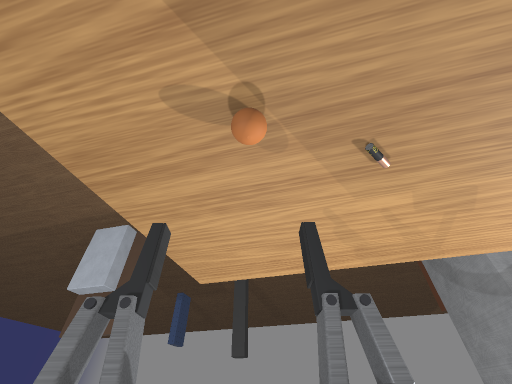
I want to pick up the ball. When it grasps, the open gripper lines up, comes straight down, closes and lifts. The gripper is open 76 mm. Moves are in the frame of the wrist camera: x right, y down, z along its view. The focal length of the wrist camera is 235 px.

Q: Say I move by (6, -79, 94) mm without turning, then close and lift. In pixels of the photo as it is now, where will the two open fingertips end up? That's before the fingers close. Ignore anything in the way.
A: (211, 132) and (288, 132)

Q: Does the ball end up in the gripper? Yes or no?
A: No
